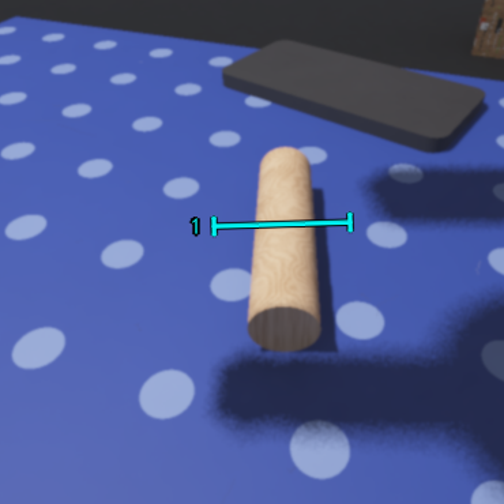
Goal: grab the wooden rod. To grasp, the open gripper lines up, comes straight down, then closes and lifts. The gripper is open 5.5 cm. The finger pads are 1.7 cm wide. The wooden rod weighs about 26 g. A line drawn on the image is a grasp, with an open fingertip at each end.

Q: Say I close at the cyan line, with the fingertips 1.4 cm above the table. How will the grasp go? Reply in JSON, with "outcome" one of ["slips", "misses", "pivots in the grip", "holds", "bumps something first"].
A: {"outcome": "holds"}
